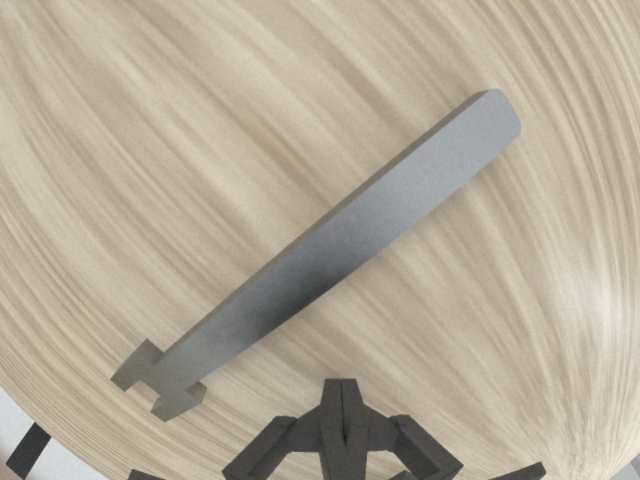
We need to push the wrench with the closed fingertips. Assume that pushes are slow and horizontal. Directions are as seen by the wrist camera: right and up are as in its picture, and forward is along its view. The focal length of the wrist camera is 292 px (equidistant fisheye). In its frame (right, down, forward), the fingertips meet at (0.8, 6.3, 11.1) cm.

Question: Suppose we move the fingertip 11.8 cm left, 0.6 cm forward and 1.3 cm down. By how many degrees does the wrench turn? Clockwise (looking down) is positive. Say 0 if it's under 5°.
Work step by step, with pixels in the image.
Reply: The push goes from (339, 389) to (116, 381).
In the image, it goes mostly left.
The center of mass is at (247, 314).
The push's line passes below the center of mass.
Pushing left, below the center of mass, turns it clockwise.
Answer: 21

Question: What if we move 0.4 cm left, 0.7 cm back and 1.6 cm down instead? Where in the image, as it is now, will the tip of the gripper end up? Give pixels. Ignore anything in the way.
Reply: (330, 428)
